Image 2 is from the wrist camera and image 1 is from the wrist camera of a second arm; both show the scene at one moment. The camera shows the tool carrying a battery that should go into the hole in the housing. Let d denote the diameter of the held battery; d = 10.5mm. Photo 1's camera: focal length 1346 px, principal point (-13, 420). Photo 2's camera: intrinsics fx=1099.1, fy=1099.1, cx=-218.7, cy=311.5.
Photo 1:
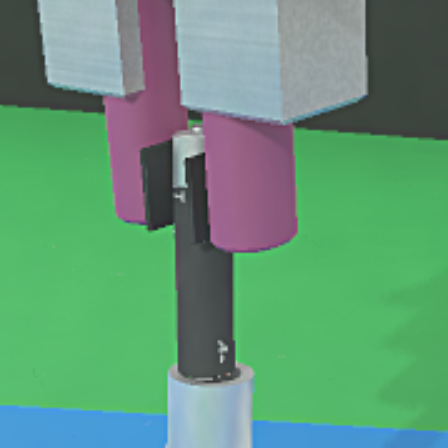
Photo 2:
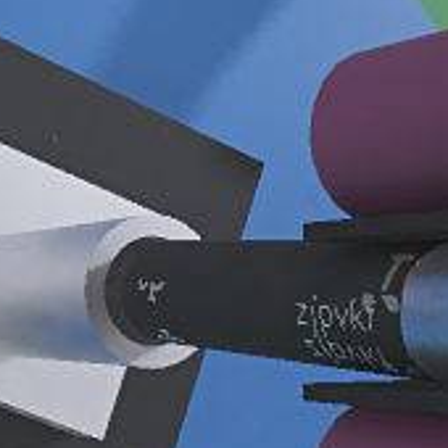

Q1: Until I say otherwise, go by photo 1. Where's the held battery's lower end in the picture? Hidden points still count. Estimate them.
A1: (206, 371)
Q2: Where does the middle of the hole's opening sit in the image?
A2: (210, 372)
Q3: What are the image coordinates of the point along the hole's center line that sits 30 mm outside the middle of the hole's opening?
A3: (215, 213)
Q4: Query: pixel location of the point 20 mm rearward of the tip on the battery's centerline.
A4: (204, 265)
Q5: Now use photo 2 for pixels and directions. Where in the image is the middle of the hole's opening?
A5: (153, 291)
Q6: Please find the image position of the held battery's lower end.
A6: (165, 291)
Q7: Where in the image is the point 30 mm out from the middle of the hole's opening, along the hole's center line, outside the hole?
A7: (385, 284)
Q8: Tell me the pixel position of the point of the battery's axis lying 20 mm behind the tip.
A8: (307, 301)
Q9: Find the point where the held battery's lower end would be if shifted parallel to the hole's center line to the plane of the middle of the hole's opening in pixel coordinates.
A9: (162, 291)
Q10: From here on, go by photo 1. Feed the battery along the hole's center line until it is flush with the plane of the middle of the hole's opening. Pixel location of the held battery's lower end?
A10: (206, 373)
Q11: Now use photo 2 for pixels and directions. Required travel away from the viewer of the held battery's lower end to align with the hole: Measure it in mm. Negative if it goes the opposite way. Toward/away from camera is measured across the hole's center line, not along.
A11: -1.2
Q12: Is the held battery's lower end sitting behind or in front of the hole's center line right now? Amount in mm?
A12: 1.2 mm behind
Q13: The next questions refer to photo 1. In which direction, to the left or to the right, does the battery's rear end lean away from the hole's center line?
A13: left
